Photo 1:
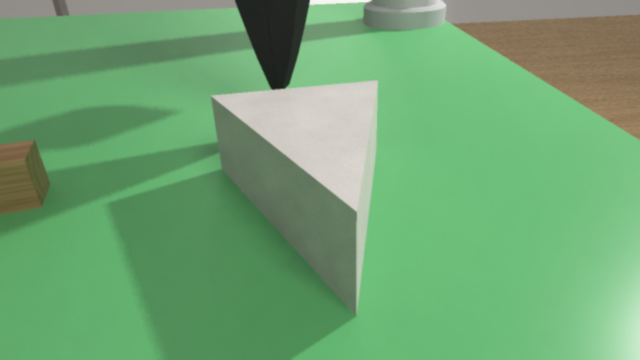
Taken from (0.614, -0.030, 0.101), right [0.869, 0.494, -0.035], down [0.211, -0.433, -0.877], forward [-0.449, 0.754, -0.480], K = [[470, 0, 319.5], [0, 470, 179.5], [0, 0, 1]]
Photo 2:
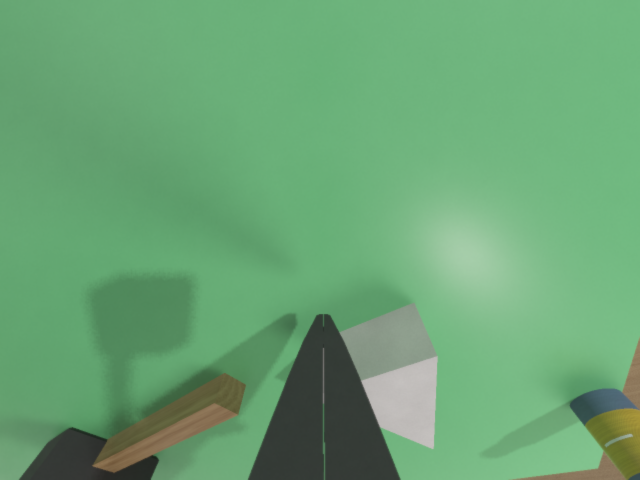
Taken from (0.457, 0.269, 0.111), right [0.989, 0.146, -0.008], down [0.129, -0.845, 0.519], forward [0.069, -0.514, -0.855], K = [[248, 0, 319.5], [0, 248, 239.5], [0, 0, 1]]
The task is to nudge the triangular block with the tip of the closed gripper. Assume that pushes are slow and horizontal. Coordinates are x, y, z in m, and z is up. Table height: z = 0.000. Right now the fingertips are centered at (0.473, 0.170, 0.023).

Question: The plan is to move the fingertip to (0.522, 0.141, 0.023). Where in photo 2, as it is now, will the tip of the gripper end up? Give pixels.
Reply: (399, 360)

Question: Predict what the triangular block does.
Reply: It slides, and turns clockwise by about 20° (seen from above).
